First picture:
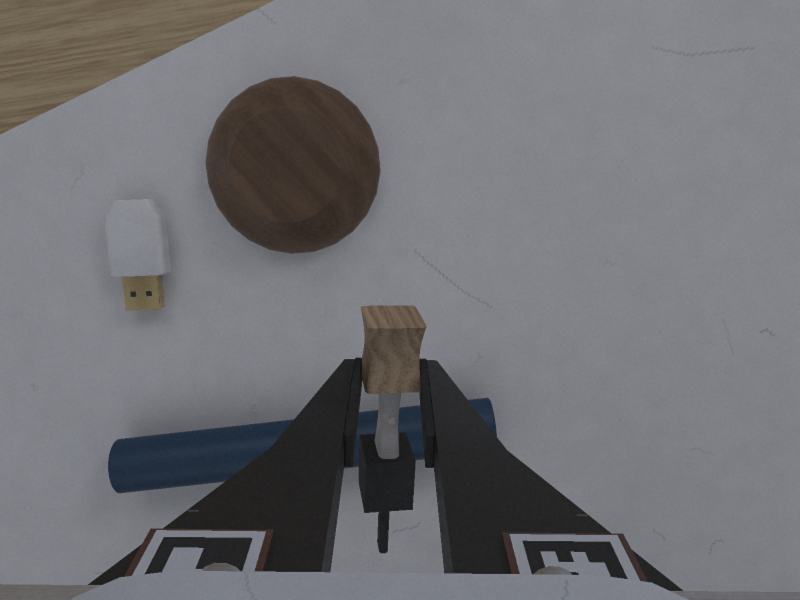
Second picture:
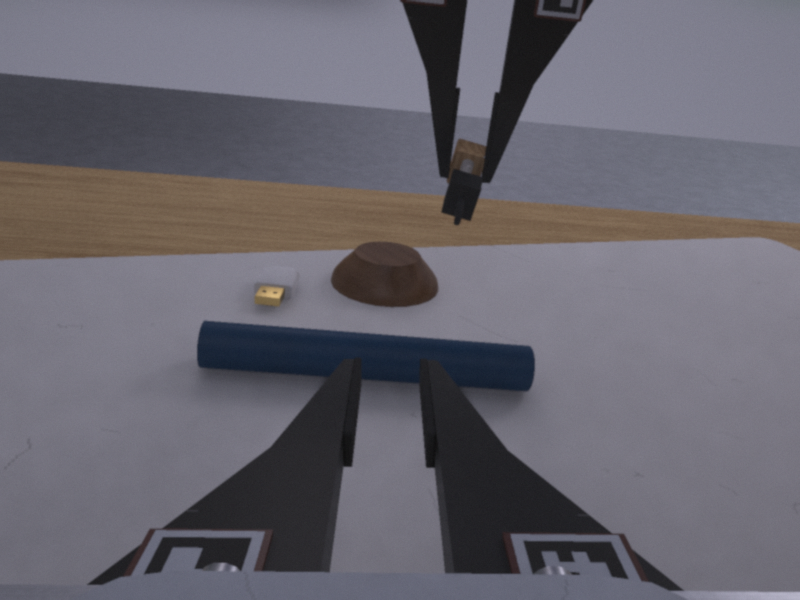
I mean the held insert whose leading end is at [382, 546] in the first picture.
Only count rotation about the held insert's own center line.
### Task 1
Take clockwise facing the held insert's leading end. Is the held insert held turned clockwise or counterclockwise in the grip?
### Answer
clockwise
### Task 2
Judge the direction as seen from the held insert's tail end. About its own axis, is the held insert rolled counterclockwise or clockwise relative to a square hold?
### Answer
counterclockwise
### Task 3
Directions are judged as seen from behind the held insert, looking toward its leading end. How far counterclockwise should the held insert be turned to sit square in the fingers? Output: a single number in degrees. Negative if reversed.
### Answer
-9
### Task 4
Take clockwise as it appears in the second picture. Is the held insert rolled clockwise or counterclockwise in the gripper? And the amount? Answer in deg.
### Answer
clockwise, 9°
